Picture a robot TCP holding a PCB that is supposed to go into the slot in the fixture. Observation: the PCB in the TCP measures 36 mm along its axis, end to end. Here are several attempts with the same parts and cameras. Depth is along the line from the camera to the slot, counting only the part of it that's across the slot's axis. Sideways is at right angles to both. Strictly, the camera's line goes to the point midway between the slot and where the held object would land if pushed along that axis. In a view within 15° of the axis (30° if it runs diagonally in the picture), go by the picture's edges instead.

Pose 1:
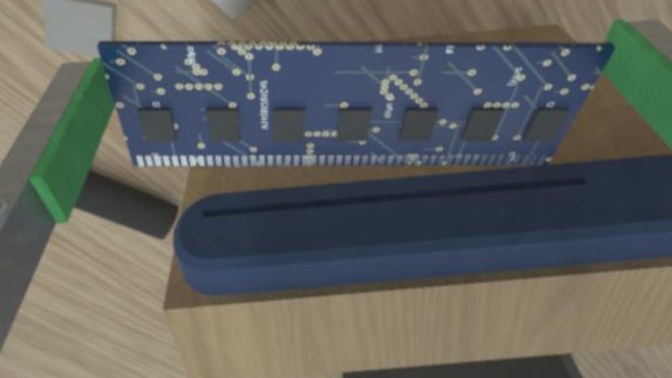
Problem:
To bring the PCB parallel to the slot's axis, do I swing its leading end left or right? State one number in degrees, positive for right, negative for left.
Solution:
7
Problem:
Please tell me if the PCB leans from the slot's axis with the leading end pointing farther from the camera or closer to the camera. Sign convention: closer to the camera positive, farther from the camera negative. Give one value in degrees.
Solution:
-6
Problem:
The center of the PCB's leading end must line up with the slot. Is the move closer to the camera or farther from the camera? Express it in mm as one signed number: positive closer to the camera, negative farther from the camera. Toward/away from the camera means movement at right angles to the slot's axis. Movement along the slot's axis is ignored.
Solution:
-4.2
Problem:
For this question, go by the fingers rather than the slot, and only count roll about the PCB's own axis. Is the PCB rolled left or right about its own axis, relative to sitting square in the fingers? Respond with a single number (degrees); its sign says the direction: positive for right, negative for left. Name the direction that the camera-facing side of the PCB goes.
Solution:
0

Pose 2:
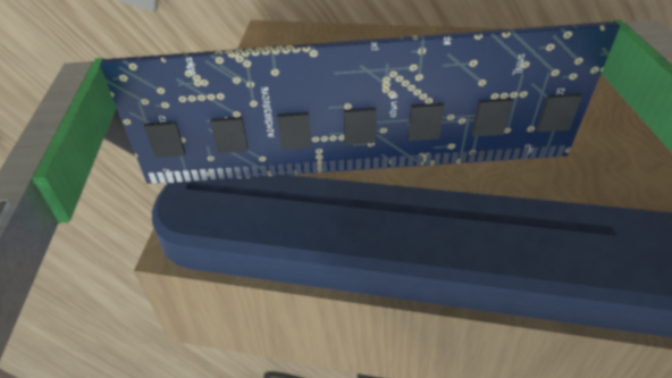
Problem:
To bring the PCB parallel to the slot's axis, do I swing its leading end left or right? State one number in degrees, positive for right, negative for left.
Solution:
0
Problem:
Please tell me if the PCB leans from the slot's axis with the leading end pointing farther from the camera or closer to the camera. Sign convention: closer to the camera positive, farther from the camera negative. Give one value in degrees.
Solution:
0
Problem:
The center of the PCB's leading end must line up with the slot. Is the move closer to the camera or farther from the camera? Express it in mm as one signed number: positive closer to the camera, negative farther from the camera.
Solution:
3.7
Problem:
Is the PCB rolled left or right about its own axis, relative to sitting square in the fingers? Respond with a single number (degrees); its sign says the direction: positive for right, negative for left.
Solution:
0

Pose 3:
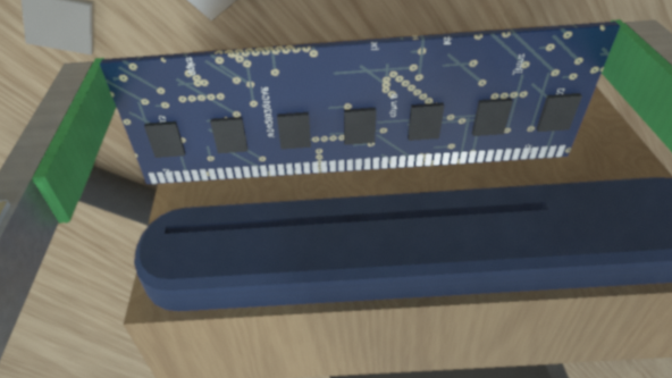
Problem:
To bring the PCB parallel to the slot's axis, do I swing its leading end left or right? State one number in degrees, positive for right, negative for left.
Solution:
0
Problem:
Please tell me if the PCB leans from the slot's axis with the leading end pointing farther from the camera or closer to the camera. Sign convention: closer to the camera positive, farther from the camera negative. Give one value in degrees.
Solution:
0
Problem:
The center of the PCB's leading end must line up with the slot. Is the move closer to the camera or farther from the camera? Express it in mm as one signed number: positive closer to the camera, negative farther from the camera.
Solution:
0.0
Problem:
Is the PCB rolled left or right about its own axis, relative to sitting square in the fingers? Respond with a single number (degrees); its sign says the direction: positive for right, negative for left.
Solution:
0

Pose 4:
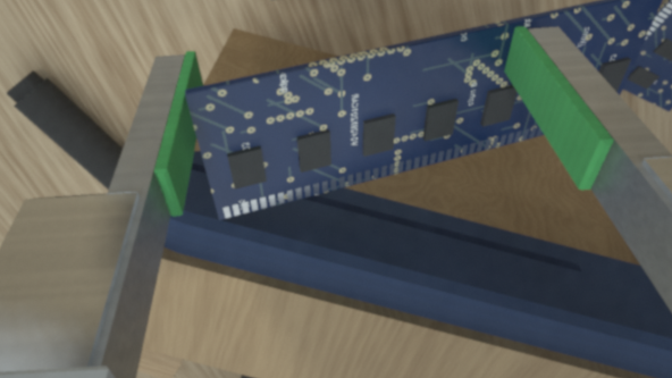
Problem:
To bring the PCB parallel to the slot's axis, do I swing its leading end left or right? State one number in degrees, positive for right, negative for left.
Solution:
-12
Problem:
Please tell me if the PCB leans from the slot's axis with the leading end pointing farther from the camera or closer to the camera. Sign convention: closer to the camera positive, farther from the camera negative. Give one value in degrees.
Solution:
-14
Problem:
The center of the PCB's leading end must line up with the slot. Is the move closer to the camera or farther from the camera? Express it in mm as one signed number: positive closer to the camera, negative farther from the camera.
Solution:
4.9
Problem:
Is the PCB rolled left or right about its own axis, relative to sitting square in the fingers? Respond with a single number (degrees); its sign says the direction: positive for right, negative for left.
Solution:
13

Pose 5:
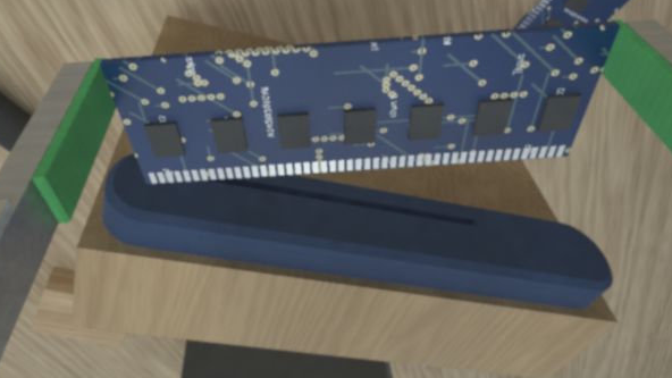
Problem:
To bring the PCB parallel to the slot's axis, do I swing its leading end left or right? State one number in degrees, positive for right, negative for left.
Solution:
-17
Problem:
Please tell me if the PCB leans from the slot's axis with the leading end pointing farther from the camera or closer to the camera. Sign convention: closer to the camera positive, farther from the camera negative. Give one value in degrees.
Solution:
-11
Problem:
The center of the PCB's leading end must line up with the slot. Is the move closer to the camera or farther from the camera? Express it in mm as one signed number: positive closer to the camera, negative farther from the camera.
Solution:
-9.9
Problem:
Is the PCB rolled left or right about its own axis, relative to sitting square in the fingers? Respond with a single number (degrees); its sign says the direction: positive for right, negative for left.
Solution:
0
